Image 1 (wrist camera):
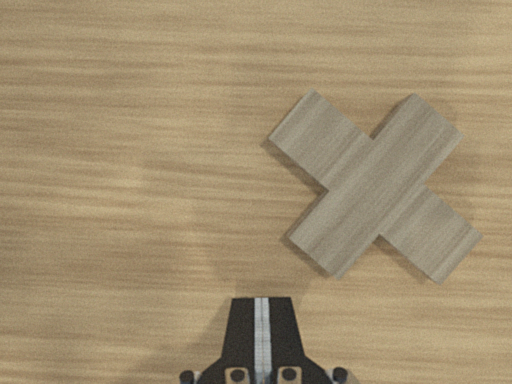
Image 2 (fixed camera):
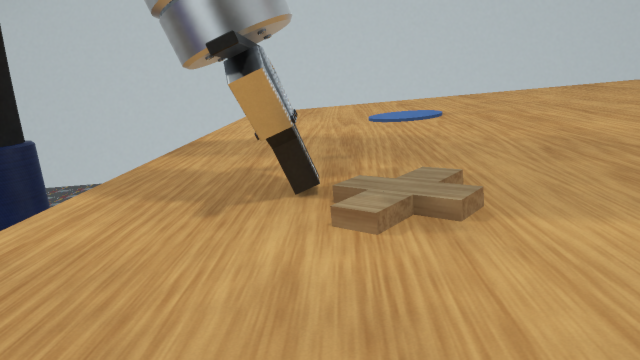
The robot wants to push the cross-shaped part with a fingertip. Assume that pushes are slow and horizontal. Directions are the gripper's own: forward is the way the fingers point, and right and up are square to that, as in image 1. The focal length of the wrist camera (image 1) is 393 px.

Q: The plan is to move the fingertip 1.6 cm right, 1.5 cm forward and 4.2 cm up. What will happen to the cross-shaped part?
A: It slides, and turns clockwise by about 20° (seen from above).

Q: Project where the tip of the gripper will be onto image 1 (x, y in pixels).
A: [297, 202]
